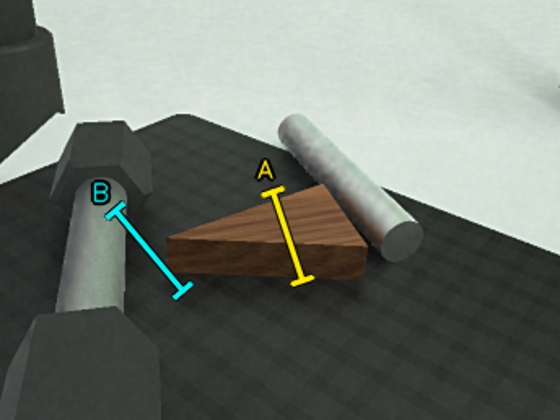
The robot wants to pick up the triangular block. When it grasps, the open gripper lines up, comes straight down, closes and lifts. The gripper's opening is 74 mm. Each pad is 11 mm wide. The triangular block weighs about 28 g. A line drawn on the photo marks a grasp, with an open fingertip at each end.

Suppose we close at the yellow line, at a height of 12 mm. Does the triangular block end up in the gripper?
Yes.
